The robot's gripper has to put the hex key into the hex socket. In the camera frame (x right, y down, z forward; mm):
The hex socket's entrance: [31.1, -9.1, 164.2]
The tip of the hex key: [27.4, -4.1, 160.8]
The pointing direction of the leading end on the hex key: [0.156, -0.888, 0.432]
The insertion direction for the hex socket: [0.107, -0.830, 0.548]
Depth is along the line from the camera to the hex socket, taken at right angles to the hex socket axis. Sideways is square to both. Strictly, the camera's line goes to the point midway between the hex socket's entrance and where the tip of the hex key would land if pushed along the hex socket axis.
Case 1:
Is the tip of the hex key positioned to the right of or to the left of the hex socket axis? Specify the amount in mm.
left, 3.0 mm
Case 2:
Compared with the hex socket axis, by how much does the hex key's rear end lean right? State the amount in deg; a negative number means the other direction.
-4
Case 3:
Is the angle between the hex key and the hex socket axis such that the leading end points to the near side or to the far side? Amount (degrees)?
near side, 7°
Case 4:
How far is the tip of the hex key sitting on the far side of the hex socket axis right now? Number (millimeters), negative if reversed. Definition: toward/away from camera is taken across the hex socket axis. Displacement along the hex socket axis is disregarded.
-0.5
